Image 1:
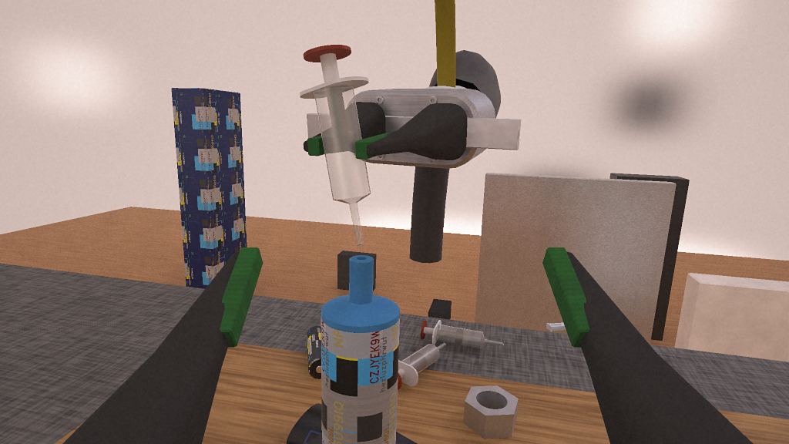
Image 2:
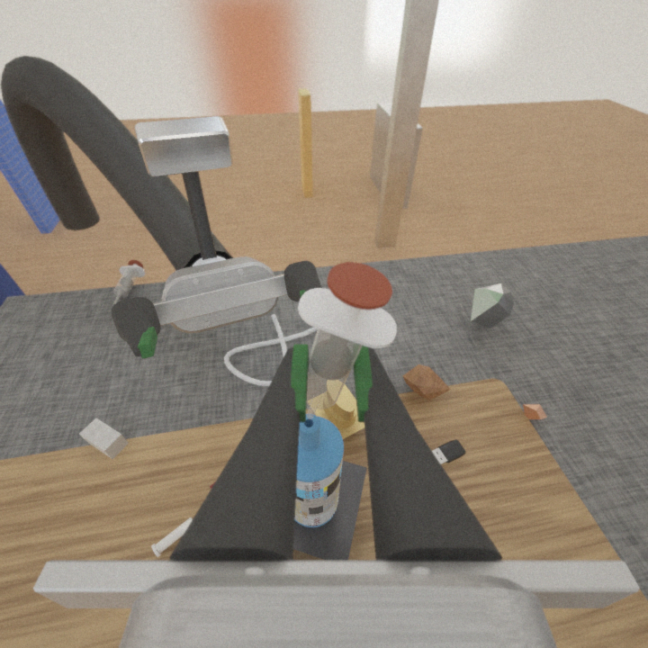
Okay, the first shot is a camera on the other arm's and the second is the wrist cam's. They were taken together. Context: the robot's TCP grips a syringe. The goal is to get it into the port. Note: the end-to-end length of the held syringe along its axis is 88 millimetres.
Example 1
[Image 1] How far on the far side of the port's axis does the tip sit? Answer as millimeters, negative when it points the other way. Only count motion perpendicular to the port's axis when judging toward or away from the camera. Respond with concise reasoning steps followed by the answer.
Image 1: tip at (360, 244), port at (361, 258)
Image 2: tip at (309, 416), port at (308, 423)
Let g be the gap along the axis, d the offset away from image 1's camera, and s the offset to the right in image 1
s ≈ -0.7 mm
In image 1 it looks 6.3 mm out along the axis: 0.96 g + 0.29 d = 6.3
In image 2 it looks 3.3 mm out along the axis: 0.48 g - 0.81 d - 0.34 s = 3.3
Solving: g = 6.5 mm, d = 0.1 mm
Final answer: 0.1
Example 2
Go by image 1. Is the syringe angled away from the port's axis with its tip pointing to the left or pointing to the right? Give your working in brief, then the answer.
Tip at (360, 244)
50 mm back along its center line: (341, 137)
If it were straight, that would be at (361, 135)
The difference has a component of 20.0 px to the left
At about 2.24 px/mm, that's 20.0 / 2.24 = 8.9 mm
Its upper end leans asin(8.9 / 50) = 10° that way, so its tip points to the right
Final answer: right
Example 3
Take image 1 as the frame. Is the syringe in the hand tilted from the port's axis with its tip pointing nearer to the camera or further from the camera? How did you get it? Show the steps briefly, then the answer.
If it were straight, the syringe would be seen about 75° from end-on
It's seen about 81° from end-on
Its upper end leans 81 - 75 = 6° further from the camera, so its tip points nearer to the camera
Final answer: nearer
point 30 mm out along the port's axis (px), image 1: (362, 195)
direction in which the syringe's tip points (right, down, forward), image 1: [0.16, 0.98, 0.12]
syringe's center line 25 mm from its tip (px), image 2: (320, 388)
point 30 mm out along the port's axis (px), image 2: (307, 390)
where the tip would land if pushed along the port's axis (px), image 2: (310, 422)
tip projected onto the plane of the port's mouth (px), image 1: (360, 258)
